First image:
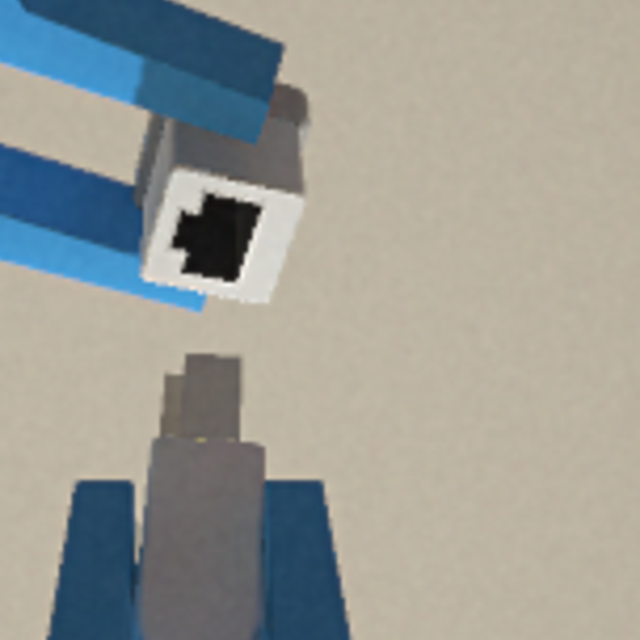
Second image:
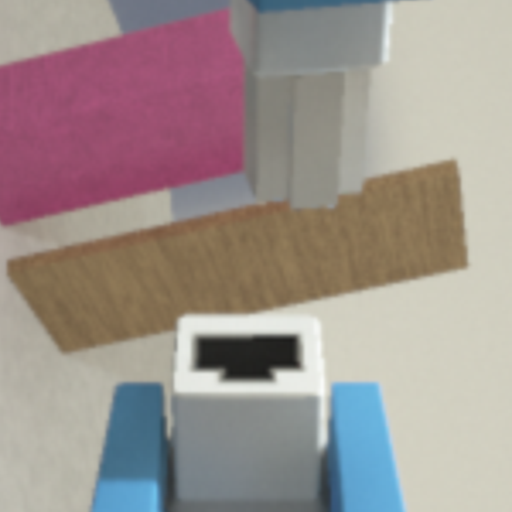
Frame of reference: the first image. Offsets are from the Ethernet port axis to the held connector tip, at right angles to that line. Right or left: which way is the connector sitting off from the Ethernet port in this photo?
left
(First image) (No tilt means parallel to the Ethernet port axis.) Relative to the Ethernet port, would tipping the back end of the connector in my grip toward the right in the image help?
Yes
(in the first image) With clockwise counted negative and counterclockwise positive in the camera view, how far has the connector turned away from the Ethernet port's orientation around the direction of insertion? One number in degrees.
+12°
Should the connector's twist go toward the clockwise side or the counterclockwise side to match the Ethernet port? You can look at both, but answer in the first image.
clockwise
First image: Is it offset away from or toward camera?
Away
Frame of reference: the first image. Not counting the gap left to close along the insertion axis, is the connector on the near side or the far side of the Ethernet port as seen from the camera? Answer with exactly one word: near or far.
far
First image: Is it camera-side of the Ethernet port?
No.
